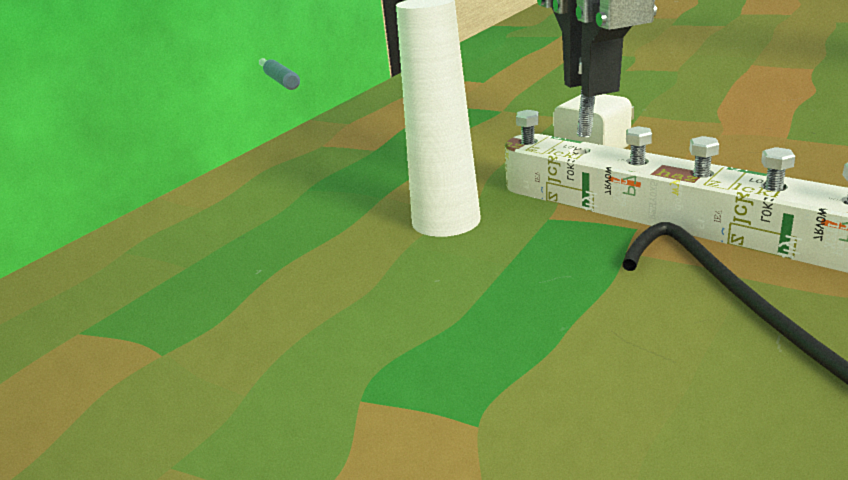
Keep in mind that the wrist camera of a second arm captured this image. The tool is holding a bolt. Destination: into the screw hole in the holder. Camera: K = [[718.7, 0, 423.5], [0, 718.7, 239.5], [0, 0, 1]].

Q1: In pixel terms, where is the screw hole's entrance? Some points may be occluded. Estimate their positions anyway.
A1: [579, 150]
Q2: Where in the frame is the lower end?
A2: [583, 134]
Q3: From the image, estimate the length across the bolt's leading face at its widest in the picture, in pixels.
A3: 14 px
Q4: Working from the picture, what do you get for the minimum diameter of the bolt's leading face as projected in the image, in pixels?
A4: 7 px
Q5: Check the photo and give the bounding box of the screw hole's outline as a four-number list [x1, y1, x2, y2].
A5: [571, 147, 588, 153]
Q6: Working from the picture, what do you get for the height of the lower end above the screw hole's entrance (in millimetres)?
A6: 8.7 mm
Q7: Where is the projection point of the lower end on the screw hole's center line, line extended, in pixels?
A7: [579, 131]
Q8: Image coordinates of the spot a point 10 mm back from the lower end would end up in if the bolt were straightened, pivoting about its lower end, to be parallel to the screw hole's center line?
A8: [584, 110]
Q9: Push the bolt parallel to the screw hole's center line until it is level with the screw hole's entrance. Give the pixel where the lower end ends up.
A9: [583, 154]
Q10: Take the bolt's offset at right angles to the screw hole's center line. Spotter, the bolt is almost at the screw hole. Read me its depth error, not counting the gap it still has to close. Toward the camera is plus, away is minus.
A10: +4.1 mm
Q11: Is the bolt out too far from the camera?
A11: No
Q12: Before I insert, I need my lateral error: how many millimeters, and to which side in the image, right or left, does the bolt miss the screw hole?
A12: 1.6 mm, right
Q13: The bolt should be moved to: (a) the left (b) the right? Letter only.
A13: a
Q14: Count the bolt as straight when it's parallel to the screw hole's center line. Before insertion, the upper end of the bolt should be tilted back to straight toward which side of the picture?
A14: Left
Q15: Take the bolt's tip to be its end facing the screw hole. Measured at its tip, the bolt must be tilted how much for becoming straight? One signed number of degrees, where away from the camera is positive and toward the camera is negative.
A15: -10°
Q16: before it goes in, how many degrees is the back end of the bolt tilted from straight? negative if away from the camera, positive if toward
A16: +10°
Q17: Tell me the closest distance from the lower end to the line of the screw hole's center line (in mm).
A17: 4.4 mm
